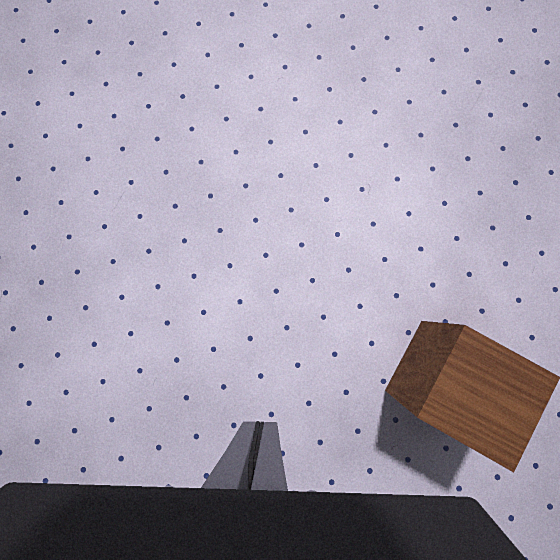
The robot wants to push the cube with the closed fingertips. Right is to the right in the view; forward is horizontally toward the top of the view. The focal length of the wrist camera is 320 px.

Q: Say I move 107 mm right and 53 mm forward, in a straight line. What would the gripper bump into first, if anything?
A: The cube
